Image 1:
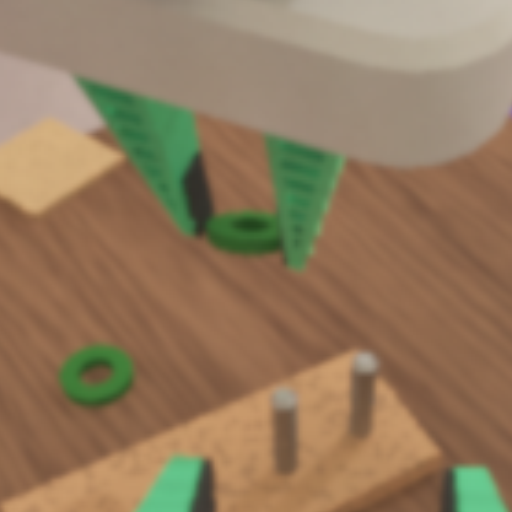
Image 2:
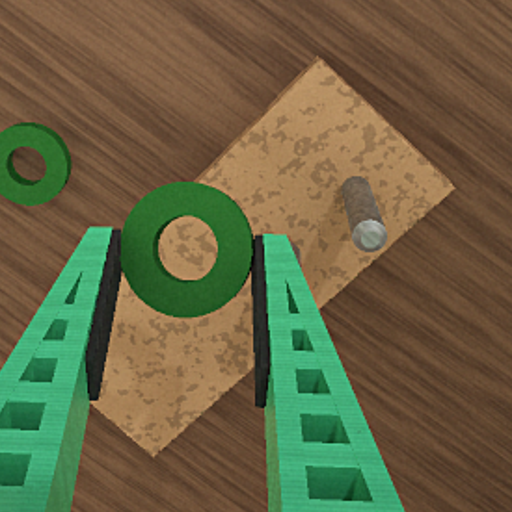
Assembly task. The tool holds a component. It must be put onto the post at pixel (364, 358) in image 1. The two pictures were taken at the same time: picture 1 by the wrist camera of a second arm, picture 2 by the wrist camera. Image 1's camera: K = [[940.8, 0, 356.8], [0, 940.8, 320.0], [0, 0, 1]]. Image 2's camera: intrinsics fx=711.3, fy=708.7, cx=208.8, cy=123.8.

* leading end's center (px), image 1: [250, 240]
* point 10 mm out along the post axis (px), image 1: [366, 332]
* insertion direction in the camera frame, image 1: [-0.03, 0.69, 0.72]
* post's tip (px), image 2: [370, 239]
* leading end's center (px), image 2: [189, 247]
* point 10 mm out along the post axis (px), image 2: [376, 260]
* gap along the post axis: 25 mm
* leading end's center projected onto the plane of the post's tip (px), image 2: [206, 197]
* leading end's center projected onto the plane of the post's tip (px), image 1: [255, 310]
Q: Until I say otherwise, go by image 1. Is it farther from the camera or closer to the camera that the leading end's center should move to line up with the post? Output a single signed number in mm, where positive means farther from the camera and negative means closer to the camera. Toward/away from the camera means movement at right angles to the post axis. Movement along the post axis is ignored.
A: -18
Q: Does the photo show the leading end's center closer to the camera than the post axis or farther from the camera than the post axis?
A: farther
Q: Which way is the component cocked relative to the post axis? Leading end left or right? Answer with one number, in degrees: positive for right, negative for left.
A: -3
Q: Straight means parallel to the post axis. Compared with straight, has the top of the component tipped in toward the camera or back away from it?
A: It has tipped 22 degrees back away from the camera.
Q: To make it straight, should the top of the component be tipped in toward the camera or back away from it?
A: It should be tipped 22 degrees in toward the camera.
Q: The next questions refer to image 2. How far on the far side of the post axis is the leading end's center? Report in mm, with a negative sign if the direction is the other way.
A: -9
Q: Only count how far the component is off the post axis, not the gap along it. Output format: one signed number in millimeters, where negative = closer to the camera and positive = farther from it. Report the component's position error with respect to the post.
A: -9
